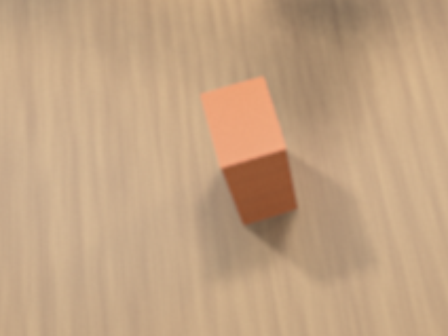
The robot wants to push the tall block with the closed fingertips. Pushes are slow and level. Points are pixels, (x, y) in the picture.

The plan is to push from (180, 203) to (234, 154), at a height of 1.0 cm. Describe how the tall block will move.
It slides, and turns clockwise by about 25° (seen from above).
